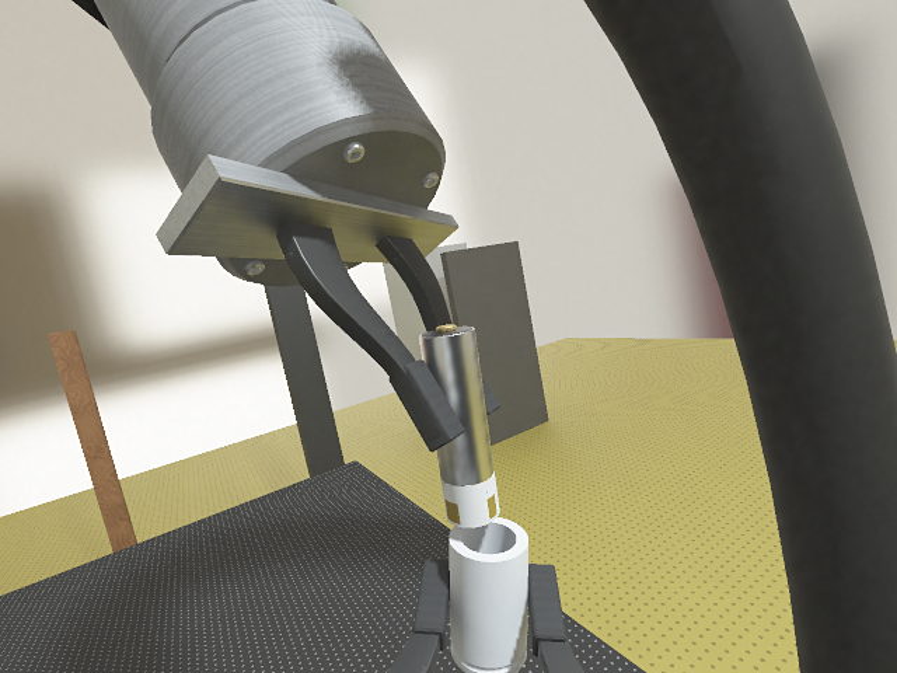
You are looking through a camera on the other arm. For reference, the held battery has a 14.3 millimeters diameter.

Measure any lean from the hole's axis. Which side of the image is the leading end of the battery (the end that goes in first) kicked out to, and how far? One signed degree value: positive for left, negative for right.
-7°

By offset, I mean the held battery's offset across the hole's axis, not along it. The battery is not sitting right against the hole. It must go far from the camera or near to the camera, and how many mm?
Near to the camera, by 3 mm.

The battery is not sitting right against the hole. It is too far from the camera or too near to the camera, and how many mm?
Too far from the camera, by 3 mm.

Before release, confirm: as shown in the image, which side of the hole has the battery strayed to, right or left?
Left
